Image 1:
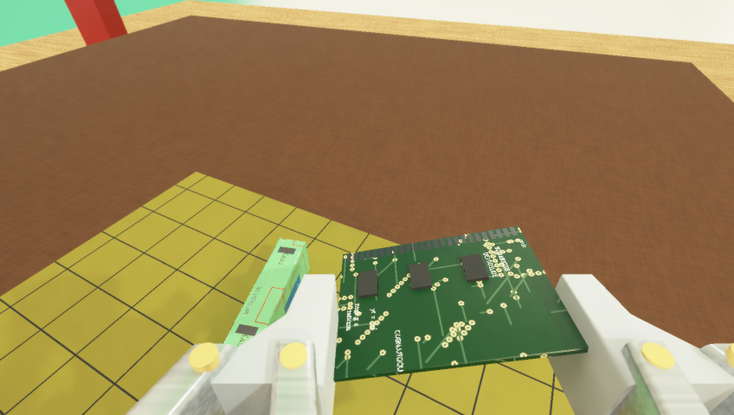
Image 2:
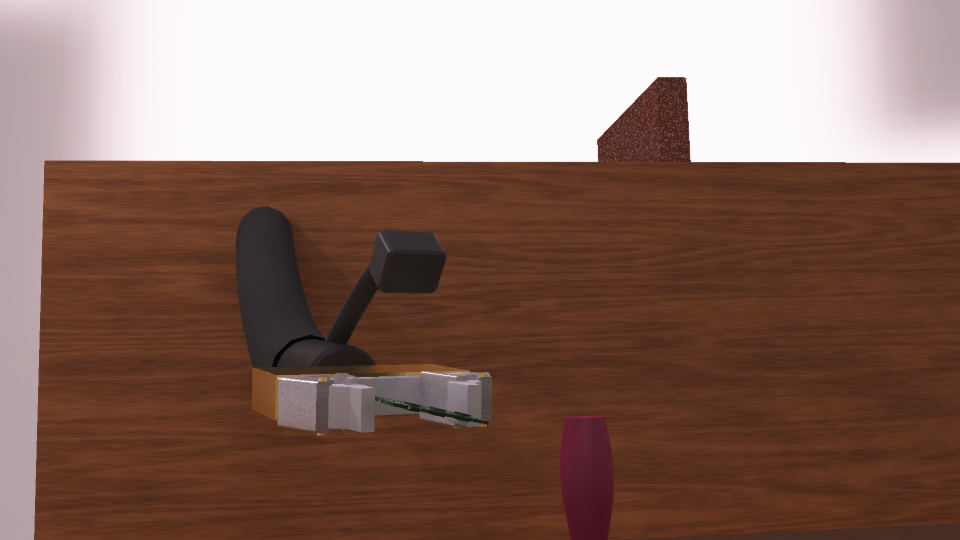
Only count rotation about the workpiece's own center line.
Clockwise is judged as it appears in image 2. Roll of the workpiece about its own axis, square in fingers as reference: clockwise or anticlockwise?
clockwise

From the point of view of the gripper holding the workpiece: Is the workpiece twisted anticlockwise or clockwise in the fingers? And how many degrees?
anticlockwise, 12°

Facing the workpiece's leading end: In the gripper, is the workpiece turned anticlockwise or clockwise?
clockwise
